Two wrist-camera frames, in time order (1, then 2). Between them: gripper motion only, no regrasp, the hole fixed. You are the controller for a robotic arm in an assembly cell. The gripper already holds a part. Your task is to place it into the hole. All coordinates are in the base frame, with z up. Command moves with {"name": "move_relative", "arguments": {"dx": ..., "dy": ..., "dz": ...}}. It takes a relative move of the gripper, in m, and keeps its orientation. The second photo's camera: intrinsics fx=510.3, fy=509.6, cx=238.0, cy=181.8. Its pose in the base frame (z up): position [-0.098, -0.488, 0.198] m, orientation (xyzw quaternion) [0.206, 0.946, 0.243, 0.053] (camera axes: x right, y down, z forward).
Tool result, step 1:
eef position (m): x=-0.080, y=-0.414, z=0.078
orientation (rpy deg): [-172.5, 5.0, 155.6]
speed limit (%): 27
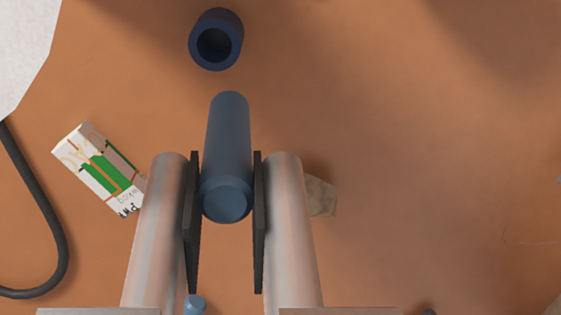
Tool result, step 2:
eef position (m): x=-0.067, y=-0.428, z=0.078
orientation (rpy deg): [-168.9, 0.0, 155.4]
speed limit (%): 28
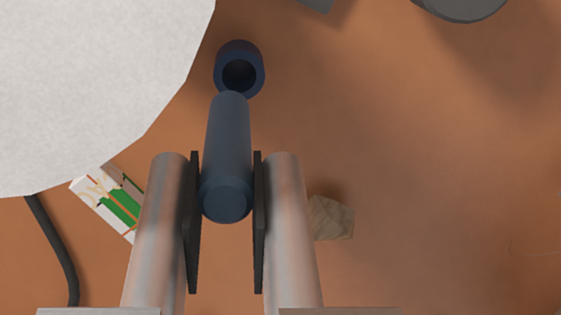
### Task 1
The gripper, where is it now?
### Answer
x=-0.067, y=-0.428, z=0.078
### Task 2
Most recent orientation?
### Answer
[-168.9, 0.0, 155.4]
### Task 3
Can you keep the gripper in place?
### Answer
{"name": "move_relative", "arguments": {"dx": 0.000, "dy": 0.000, "dz": 0.000}}
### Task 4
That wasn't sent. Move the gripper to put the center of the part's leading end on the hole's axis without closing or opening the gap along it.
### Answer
{"name": "move_relative", "arguments": {"dx": -0.003, "dy": 0.001, "dz": 0.000}}
